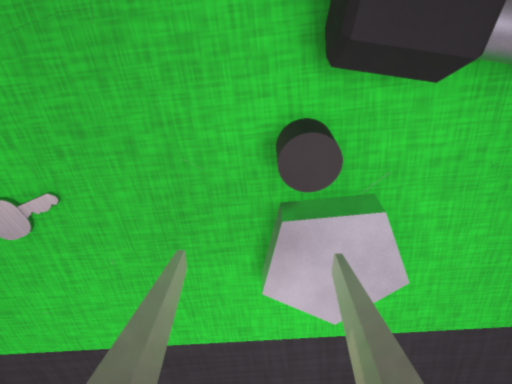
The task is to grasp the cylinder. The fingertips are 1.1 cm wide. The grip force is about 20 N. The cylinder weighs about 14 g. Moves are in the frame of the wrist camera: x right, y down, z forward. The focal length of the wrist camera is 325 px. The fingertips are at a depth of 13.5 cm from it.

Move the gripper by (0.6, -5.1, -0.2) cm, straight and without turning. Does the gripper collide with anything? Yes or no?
No

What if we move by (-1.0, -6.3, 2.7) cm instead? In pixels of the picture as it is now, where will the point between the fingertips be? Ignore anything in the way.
(238, 122)

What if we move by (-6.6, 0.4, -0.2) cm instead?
(97, 272)
